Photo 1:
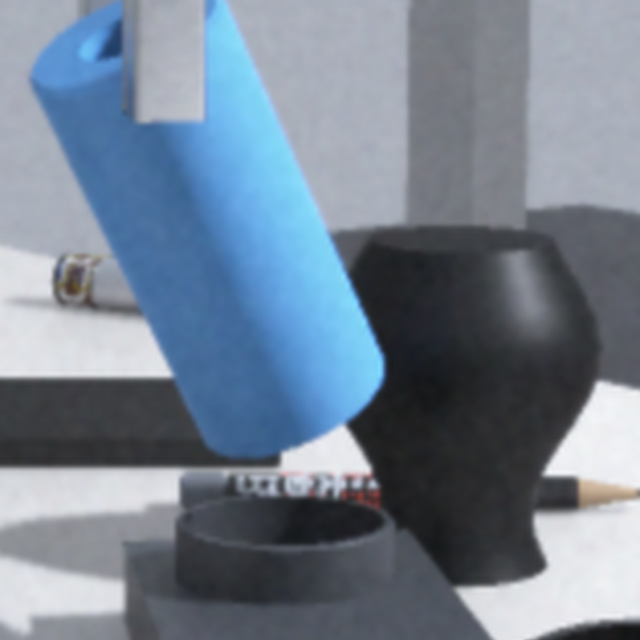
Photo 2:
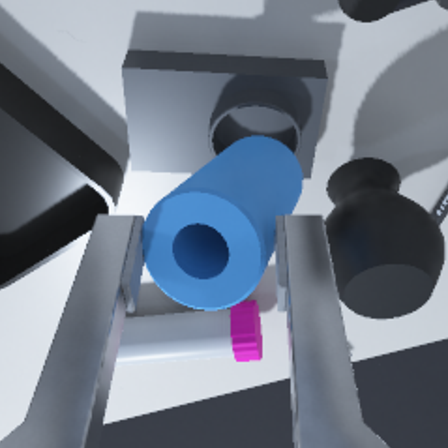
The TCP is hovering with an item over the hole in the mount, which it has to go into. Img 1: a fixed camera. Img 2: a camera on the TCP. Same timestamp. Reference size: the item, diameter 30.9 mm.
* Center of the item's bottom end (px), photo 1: (292, 397)
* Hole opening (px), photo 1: (284, 520)
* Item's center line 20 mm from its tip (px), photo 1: (244, 293)
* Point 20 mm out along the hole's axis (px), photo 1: (285, 396)
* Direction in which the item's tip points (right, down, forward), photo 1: [0.34, 0.79, 0.51]
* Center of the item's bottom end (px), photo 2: (258, 179)
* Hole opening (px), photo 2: (255, 141)
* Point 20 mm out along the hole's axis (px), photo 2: (255, 177)
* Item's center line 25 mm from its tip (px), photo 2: (241, 200)
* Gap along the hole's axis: 19.5 mm
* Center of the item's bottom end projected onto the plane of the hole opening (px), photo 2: (258, 145)
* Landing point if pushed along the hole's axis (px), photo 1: (292, 517)

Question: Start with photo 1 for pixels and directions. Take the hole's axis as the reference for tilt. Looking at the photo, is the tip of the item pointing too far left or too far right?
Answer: It's pointing too far right.

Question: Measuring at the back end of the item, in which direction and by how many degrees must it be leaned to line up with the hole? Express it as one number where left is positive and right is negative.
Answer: -22°

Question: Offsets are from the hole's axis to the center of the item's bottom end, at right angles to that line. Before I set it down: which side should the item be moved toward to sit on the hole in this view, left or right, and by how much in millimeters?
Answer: Left, 1.2 millimeters

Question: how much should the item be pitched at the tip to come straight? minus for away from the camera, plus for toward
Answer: +19°
